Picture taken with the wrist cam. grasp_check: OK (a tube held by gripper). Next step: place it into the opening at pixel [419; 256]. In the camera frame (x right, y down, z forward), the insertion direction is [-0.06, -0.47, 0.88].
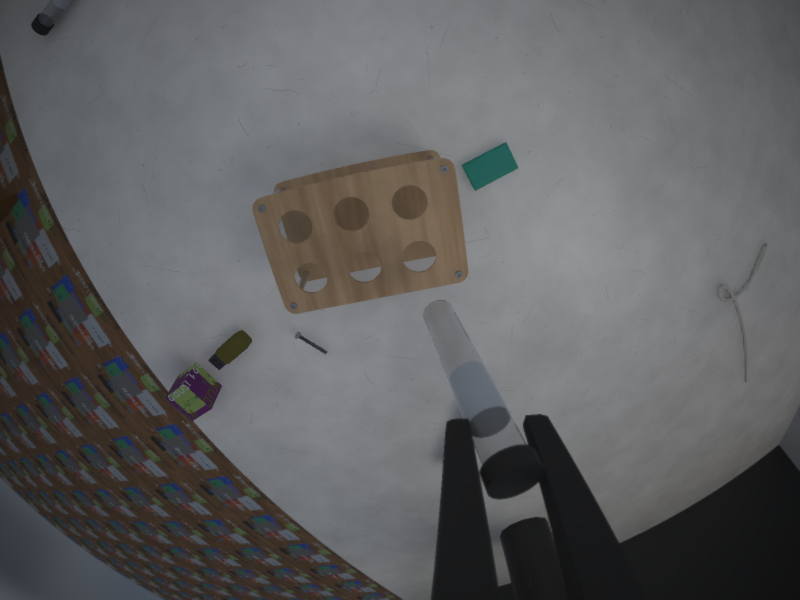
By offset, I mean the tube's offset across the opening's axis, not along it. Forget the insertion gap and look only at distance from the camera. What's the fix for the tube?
Move it toward the camera.

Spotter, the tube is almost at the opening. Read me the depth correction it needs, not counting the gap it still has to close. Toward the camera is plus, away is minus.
+20.2 mm

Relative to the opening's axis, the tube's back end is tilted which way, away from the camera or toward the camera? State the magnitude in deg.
2.9° away

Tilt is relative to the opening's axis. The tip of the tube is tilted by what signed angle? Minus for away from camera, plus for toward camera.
+2.9°

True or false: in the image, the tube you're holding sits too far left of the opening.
False

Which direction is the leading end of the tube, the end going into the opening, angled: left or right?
left

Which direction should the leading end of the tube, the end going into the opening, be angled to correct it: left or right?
right
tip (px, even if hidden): (438, 312)
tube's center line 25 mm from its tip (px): (452, 342)
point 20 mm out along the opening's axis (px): (423, 272)
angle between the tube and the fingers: 9.3°
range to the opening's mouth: 19.5 cm
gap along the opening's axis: 25.7 mm
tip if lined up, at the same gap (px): (425, 277)
